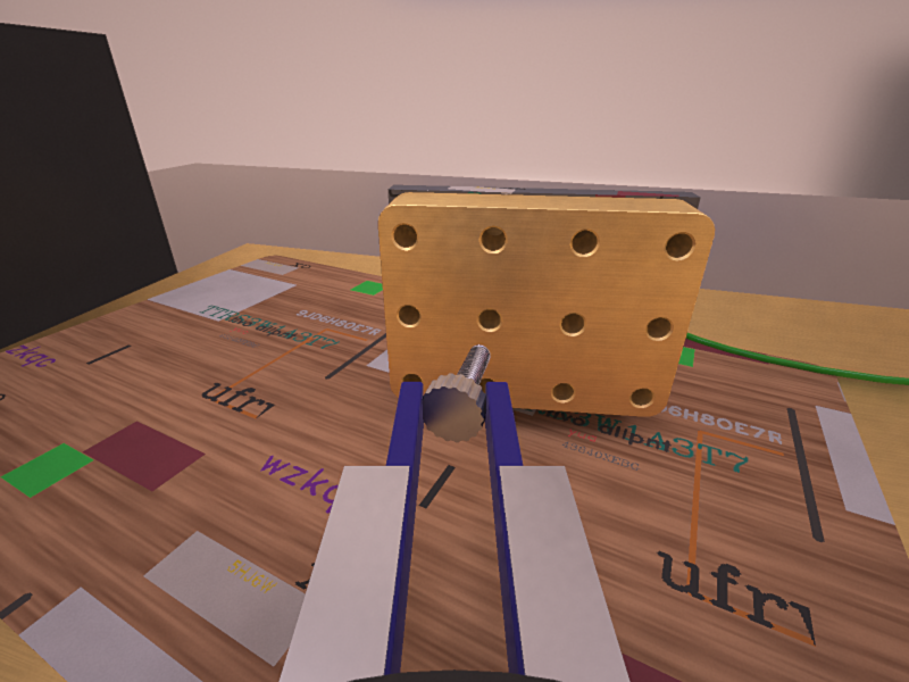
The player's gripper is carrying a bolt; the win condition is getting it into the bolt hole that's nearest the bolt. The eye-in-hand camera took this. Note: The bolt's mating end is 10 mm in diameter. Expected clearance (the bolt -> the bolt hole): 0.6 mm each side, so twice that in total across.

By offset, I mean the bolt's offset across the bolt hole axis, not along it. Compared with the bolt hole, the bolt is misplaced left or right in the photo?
Left
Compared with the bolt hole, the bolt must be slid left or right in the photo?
Right
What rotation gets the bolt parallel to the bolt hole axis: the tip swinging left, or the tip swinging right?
left
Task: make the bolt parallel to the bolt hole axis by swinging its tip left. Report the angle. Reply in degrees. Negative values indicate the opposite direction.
10
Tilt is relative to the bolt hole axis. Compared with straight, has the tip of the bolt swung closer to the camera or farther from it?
farther
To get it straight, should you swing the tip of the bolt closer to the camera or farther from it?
closer
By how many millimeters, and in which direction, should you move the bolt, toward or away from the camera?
1 mm toward the camera
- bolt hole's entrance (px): [489, 320]
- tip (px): [480, 354]
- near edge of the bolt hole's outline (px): [490, 310]
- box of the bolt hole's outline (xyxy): [478, 310, 500, 330]
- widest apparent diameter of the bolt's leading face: 22 px
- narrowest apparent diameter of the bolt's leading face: 18 px
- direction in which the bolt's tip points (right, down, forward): [0.27, -0.43, 0.86]
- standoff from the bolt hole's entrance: 32 mm
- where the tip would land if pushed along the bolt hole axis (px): [483, 322]
